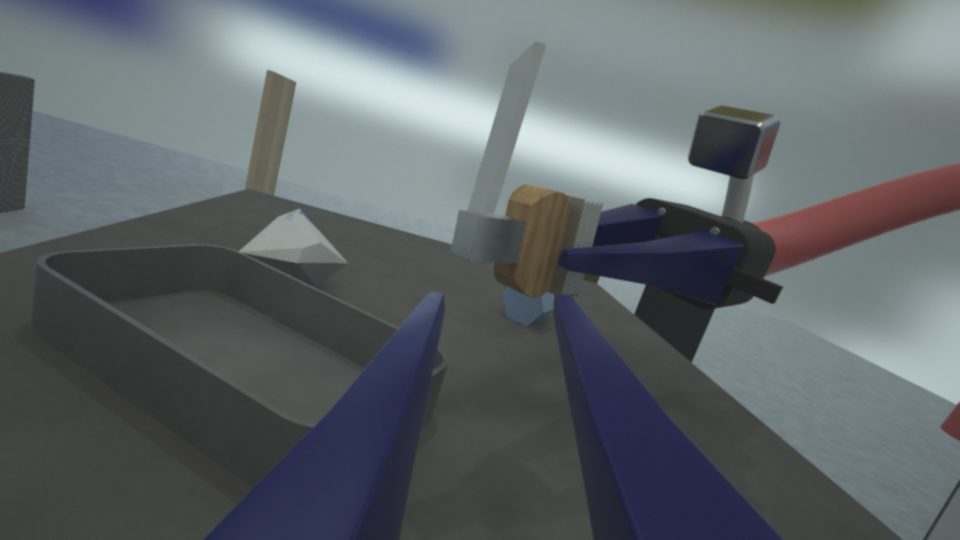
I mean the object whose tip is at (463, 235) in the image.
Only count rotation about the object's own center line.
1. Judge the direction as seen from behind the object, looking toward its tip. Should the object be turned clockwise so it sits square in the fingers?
No
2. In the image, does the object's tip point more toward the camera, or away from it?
Toward
